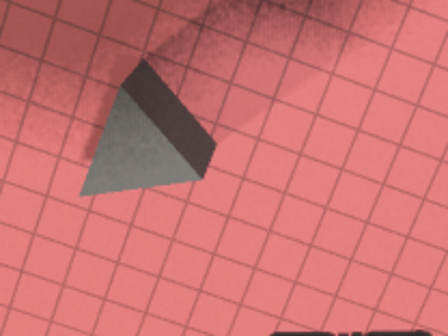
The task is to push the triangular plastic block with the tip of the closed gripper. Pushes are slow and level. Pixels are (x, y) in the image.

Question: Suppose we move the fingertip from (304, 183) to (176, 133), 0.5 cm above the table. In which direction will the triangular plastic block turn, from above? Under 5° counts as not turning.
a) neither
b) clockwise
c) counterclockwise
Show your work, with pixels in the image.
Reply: In the image, it goes mostly left.
The center of mass is at (145, 136). Projected to the push's height, it's at (152, 125).
The push's line passes through the center of mass.
Pushing left, through the center of mass, slides it with almost no turn.
Answer: a
